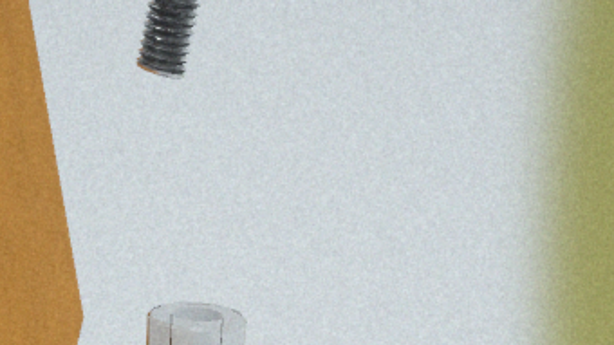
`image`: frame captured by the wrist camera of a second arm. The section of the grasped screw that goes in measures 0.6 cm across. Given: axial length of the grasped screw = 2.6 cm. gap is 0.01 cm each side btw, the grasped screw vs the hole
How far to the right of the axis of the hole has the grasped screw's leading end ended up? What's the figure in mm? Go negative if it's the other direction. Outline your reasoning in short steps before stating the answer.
Tip at (160, 71), hole at (197, 314)
Gap along the axis ≈ 25.8 mm
Pushed straight in, it lands at (154, 292)
Its miss has a component of 43.0 px left
Scale that way ≈ 8.02 px/mm
Offset = 43.0 / 8.02 = 5.4 mm
Answer: -5.4

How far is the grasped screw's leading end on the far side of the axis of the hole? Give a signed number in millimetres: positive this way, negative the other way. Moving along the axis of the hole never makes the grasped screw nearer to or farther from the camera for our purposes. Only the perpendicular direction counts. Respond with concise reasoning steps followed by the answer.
Tip at (160, 71), hole at (197, 314)
Gap along the axis ≈ 25.8 mm
Pushed straight in, it lands at (154, 292)
Its miss has a component of 20.0 px to the far side
Scale that way ≈ 2.04 px/mm
Offset = 20.0 / 2.04 = 9.8 mm
Answer: 9.8

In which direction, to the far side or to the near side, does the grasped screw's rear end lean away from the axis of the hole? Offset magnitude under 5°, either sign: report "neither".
near side

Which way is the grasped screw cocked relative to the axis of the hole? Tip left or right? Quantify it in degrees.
left, 11°
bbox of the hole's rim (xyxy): [171, 307, 223, 321]
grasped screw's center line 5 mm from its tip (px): (169, 24)
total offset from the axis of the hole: 11.2 mm
